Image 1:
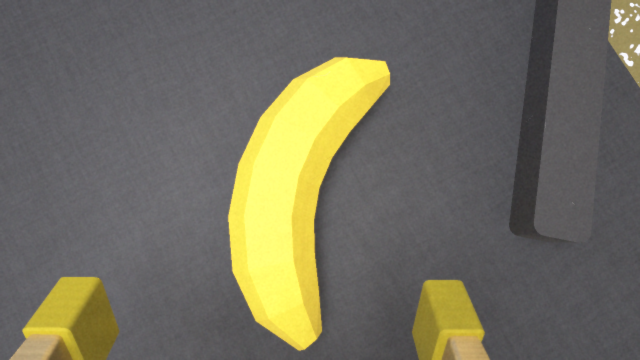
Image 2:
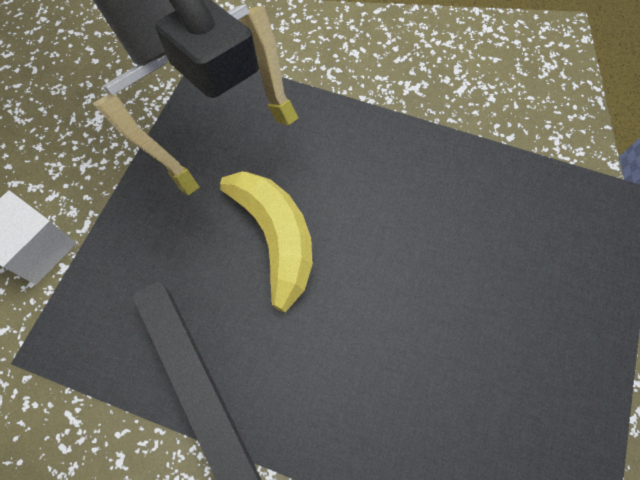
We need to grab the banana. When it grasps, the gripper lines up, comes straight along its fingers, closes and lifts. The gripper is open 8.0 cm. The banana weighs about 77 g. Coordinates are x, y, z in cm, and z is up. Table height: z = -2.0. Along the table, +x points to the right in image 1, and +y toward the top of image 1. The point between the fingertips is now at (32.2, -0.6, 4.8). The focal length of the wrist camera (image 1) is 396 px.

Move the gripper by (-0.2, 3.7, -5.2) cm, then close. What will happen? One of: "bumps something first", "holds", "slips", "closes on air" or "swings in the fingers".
holds

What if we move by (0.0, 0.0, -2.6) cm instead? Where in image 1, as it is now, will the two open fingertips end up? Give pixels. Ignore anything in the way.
(150, 292) and (395, 294)

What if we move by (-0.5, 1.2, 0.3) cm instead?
(91, 259) and (401, 262)
